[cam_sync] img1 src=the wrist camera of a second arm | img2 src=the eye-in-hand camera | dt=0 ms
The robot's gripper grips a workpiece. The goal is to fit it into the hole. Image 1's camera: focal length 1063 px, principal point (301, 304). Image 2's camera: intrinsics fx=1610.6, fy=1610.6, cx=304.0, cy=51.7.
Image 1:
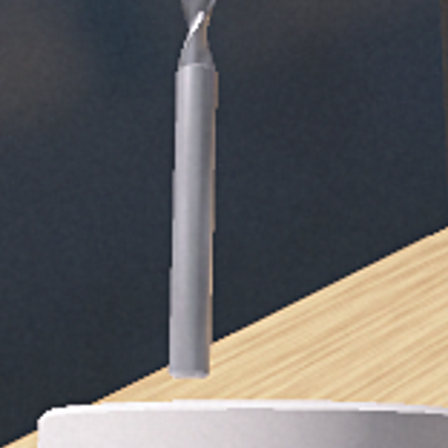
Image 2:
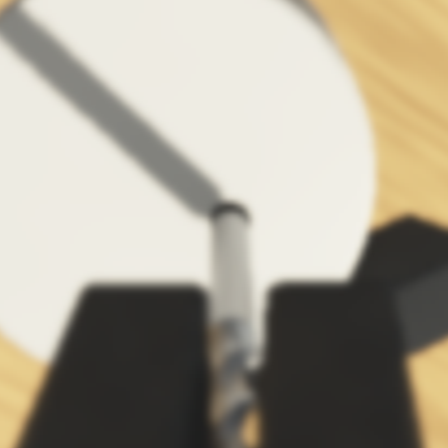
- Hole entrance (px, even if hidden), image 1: (189, 411)
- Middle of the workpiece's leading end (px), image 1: (189, 377)
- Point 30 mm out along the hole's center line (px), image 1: (195, 77)
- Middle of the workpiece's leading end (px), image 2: (230, 232)
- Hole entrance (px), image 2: (230, 221)
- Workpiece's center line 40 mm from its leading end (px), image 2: (232, 411)
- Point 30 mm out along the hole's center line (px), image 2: (232, 341)
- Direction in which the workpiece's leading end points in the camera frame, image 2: [-0.05, -0.16, 0.99]
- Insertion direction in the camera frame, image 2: [-0.05, -0.17, 0.98]
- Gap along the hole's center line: 2.9 mm
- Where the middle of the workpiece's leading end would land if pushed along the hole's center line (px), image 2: (230, 222)
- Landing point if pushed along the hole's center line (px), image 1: (188, 411)

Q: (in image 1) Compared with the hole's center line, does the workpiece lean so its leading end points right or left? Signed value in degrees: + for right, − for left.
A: -1

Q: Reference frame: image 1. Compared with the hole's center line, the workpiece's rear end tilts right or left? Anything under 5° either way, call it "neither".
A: neither
